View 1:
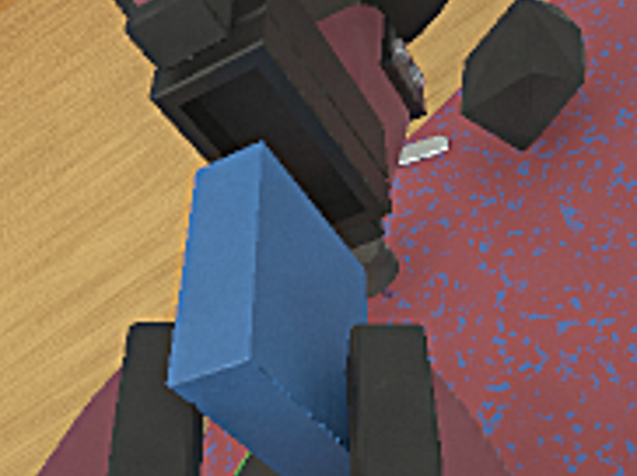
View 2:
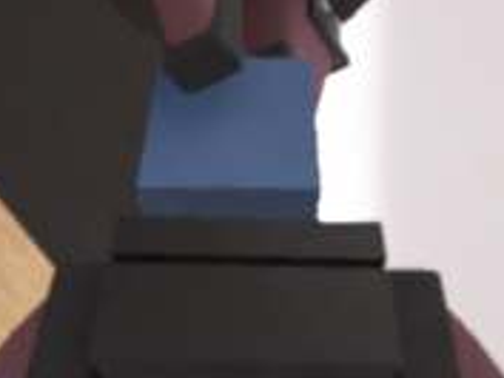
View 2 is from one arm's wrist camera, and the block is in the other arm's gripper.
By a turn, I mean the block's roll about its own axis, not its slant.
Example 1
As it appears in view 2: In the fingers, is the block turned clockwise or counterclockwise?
Clockwise
